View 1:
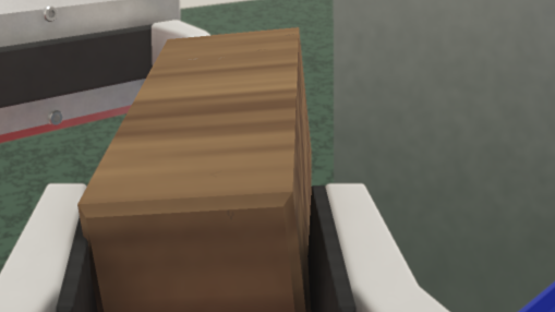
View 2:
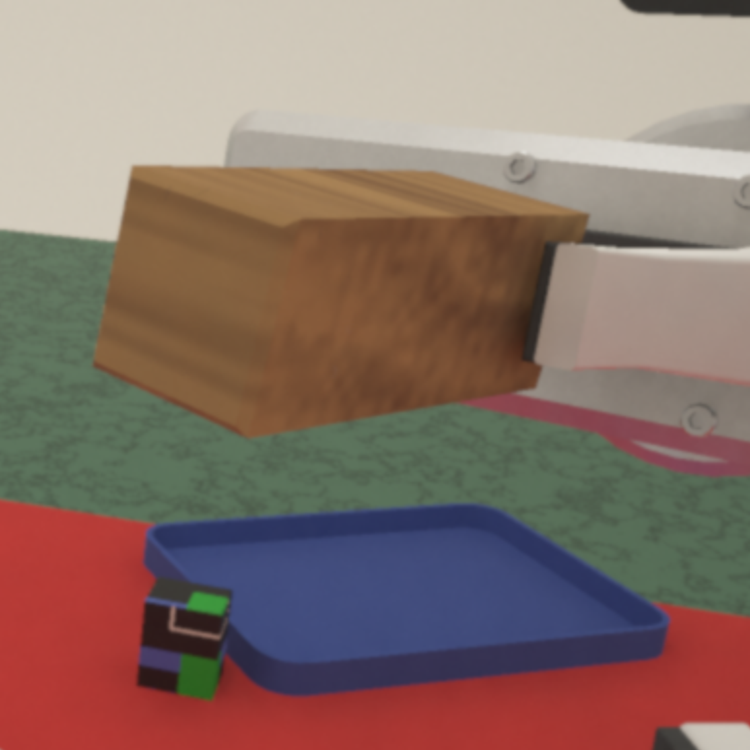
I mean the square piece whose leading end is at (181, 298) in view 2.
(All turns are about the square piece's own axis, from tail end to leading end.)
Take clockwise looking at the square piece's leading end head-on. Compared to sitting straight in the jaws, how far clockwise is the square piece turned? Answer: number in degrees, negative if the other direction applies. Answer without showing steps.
7
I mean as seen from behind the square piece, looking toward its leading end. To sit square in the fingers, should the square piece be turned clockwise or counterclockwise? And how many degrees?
Clockwise, 7 deg
